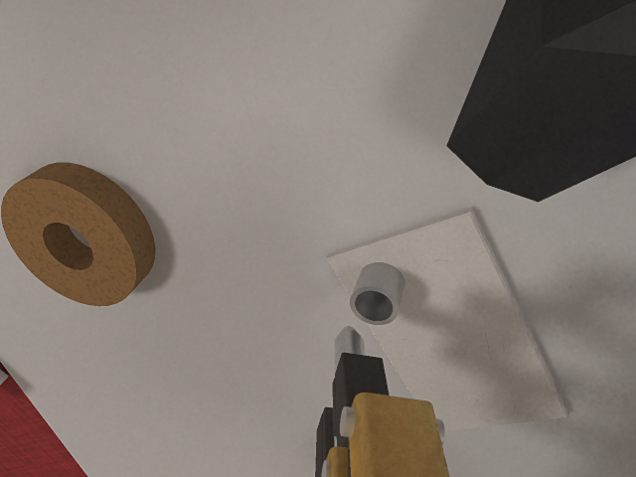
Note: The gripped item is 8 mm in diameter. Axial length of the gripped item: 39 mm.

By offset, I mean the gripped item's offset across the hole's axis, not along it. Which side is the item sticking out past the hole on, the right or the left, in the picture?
left
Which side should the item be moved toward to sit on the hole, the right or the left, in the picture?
right
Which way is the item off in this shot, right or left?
It's off to the left.
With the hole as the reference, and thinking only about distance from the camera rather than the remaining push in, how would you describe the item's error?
Further from the camera than the target
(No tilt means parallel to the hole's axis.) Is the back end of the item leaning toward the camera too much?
Yes
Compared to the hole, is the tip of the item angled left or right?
Left.
